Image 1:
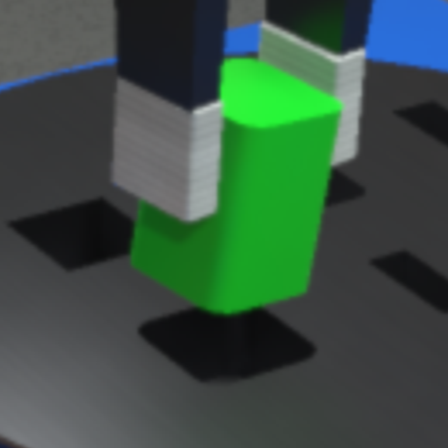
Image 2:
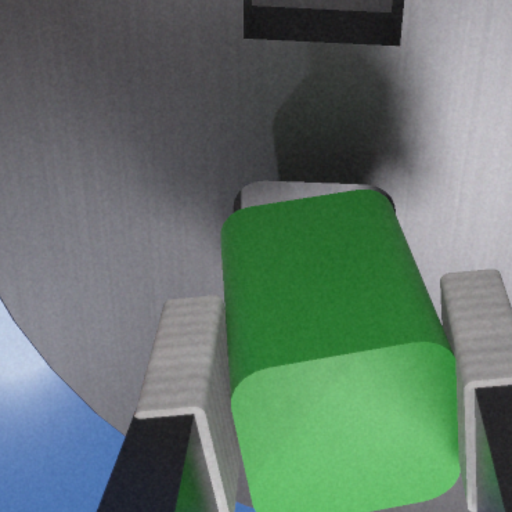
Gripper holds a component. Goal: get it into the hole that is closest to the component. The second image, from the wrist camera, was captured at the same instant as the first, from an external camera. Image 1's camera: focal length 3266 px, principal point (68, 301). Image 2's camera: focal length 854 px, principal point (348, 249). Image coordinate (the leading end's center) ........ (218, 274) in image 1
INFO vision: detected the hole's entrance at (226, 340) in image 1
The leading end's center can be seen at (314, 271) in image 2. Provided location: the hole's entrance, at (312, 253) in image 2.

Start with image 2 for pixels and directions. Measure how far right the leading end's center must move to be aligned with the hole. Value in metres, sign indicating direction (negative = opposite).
-0.0002
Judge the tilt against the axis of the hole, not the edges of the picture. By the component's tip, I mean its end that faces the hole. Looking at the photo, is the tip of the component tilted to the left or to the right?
To the left.
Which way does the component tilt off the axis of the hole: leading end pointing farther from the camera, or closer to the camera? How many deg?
Closer, 1°
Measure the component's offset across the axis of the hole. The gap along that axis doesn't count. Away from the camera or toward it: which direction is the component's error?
Toward the camera.
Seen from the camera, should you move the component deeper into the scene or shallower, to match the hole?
Deeper
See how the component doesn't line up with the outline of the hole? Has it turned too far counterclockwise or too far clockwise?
counterclockwise
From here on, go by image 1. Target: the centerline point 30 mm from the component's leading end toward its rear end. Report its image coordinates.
(245, 127)
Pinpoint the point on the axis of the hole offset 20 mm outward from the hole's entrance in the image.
(233, 246)
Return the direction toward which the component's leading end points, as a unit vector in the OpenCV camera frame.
[-0.15, 0.89, 0.42]
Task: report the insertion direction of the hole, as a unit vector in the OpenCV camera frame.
[-0.04, 0.87, 0.49]
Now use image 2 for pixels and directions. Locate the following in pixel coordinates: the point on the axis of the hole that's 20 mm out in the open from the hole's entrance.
(312, 322)
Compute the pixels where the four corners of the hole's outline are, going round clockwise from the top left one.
(232, 179), (398, 185), (385, 319), (234, 315)
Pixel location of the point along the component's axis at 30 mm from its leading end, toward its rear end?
(343, 399)
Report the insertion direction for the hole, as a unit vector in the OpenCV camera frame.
[-0.03, -0.52, 0.85]
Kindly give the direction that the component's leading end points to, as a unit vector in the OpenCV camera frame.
[-0.16, -0.53, 0.84]
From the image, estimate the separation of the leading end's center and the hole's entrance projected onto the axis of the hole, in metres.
0.0122 m
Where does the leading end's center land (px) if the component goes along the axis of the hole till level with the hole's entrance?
(314, 232)
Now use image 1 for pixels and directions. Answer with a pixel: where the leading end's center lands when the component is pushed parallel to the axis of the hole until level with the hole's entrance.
(214, 330)
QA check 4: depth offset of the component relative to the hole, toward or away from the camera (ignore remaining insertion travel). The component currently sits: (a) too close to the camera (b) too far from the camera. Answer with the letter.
b
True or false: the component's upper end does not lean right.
false
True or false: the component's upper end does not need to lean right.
true
